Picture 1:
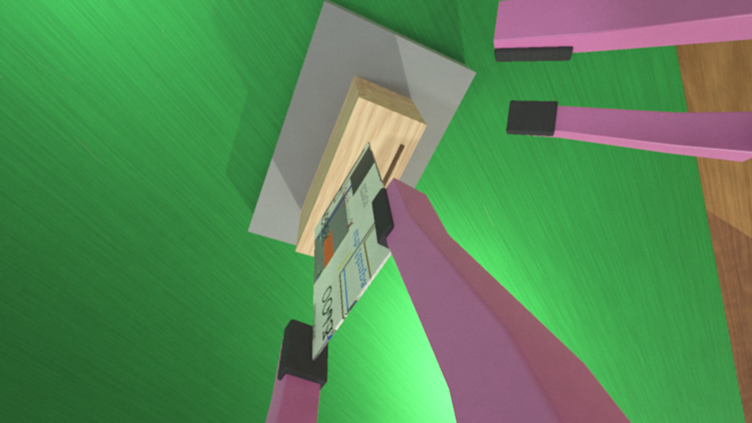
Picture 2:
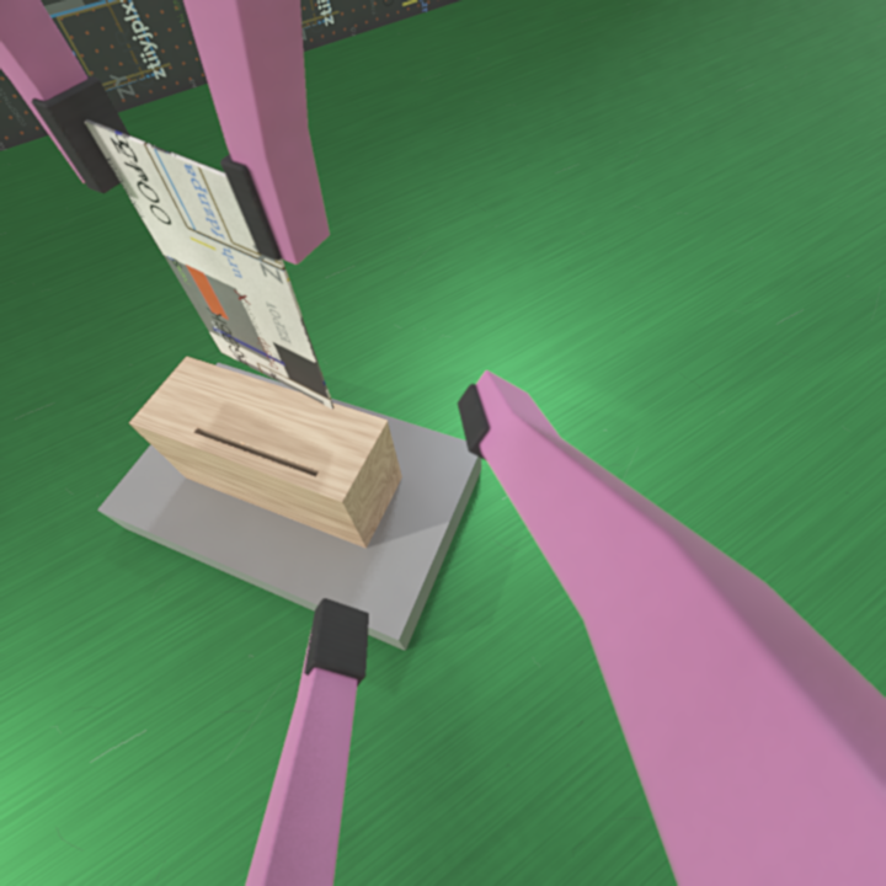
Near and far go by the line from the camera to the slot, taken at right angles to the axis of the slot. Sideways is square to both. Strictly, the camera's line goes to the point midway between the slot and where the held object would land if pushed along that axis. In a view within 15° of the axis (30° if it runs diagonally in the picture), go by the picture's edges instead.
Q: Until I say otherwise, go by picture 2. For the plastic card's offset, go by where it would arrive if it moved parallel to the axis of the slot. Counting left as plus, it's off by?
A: -20.5 mm
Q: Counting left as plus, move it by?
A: 20.5 mm
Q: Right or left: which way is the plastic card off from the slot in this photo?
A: It's off to the right.
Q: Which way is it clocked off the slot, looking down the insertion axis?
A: Clockwise
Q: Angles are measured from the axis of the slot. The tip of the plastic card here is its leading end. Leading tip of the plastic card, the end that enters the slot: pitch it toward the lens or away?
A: Toward the lens
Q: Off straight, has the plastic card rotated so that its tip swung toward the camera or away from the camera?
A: Away from the camera
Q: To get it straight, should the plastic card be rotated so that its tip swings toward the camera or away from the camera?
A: Toward the camera
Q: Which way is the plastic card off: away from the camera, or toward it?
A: away
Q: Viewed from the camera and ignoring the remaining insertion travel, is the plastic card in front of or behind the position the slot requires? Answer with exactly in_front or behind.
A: behind
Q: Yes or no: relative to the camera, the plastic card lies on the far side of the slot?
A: Yes
